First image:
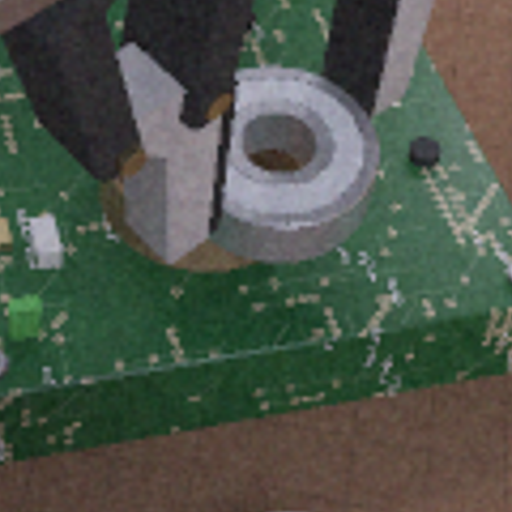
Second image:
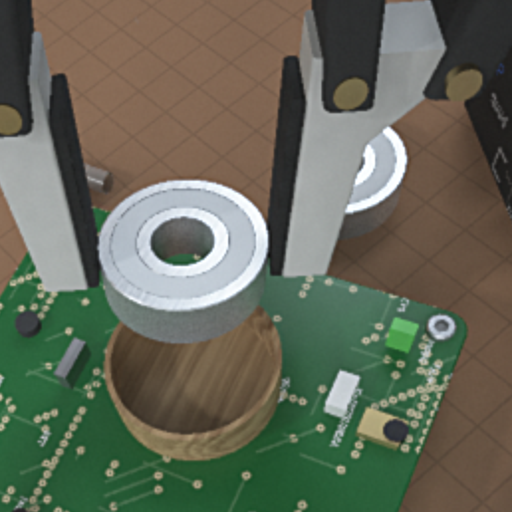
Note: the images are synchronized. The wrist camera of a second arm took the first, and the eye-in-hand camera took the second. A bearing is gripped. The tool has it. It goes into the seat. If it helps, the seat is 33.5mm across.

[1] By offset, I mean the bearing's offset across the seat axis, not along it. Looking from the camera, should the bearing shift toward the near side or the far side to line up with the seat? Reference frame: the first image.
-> Far side
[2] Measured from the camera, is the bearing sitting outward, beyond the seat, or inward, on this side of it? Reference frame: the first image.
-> Inward
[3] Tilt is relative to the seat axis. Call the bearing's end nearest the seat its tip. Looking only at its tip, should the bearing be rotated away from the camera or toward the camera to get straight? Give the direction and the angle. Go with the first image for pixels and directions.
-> Toward the camera, 7°
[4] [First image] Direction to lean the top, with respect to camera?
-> Away from the camera.
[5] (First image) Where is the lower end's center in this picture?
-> (272, 179)
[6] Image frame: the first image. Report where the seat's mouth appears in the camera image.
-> (205, 149)
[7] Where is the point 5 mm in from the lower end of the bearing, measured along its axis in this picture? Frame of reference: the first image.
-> (275, 161)
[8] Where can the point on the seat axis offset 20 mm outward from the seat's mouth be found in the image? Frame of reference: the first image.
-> (214, 64)
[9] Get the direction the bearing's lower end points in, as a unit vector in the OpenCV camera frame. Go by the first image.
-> [-0.05, 0.66, 0.75]
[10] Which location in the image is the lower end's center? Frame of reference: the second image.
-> (184, 277)
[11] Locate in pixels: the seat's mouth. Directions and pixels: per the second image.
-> (191, 357)
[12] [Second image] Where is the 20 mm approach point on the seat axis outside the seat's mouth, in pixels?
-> (178, 300)
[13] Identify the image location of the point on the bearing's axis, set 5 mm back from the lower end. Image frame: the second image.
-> (183, 259)
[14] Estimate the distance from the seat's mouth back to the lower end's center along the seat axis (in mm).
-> 5.4 mm
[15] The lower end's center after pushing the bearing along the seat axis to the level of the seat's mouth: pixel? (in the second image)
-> (187, 292)
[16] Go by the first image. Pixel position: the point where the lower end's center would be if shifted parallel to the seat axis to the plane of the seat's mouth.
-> (269, 201)
